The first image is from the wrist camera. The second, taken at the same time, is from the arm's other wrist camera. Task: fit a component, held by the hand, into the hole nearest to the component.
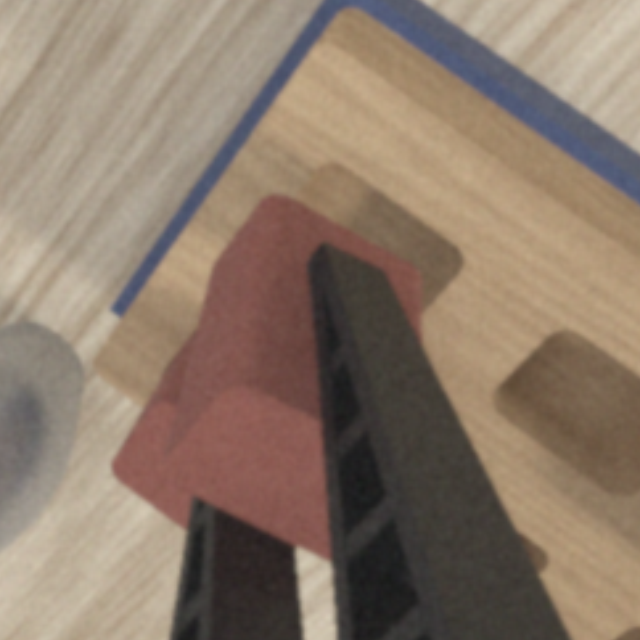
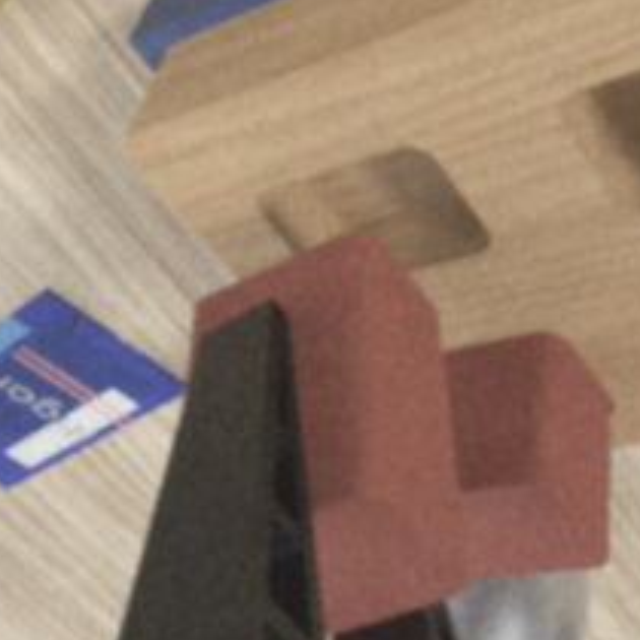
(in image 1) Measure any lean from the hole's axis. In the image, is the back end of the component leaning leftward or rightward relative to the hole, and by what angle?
Rightward, 11°
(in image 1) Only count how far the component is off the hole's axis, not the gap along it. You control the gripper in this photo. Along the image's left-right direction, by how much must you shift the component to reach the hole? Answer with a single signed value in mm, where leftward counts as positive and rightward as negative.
-5.2 mm
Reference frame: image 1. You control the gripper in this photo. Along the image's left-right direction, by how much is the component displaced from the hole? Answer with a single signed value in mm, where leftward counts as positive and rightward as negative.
+5.2 mm
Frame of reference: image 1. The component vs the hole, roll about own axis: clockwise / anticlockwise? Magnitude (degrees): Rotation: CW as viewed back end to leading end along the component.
0°
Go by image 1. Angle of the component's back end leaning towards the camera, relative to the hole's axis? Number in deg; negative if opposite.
-6
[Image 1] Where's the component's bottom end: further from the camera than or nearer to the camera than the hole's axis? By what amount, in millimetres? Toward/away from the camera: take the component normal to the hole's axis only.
1.3 mm nearer
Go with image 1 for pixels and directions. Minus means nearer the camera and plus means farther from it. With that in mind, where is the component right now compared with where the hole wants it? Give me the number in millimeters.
-1.3 mm
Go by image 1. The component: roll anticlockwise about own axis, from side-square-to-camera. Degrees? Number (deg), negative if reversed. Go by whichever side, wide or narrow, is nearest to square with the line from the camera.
-27
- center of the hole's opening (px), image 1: [363, 249]
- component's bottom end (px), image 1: [315, 274]
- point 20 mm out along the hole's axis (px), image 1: [336, 324]
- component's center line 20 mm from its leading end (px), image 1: [302, 382]
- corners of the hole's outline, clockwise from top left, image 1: [327, 154], [473, 257], [397, 341], [260, 242]
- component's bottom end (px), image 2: [315, 312]
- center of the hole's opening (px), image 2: [371, 222]
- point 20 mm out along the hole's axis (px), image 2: [341, 350]
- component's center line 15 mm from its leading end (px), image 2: [315, 416]
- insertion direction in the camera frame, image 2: [0.24, -0.64, 0.73]
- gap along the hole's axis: 13.2 mm
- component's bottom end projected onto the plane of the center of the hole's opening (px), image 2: [336, 232]
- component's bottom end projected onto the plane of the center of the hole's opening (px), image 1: [334, 229]
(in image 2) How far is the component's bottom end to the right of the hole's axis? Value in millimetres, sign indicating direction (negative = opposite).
-4.0
